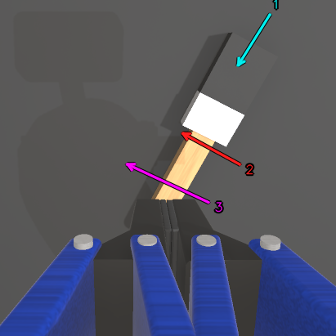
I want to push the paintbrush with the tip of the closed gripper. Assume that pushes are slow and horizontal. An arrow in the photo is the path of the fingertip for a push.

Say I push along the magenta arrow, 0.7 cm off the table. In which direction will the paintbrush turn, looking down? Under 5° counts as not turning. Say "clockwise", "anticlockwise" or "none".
clockwise

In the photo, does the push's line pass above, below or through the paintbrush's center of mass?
Below it

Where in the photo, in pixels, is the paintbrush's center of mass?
(204, 131)
